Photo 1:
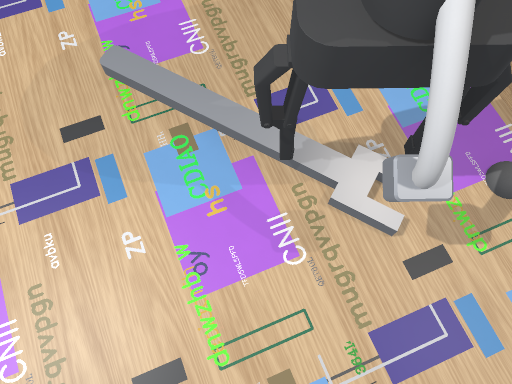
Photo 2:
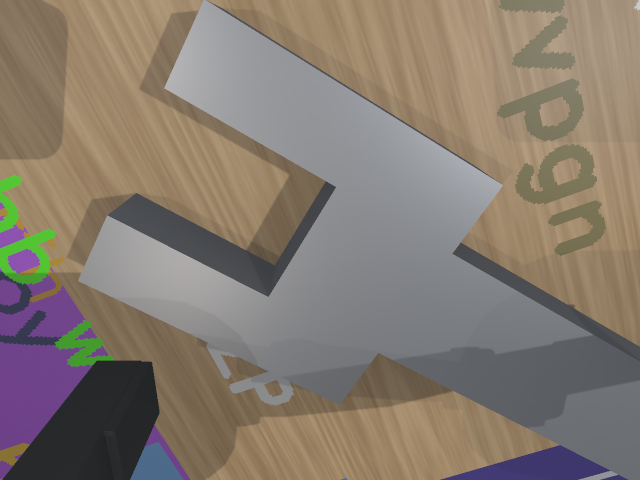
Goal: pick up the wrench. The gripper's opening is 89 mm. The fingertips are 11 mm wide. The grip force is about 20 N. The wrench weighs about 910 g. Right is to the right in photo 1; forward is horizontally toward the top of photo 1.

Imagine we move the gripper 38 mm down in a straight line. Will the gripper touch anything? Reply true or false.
true
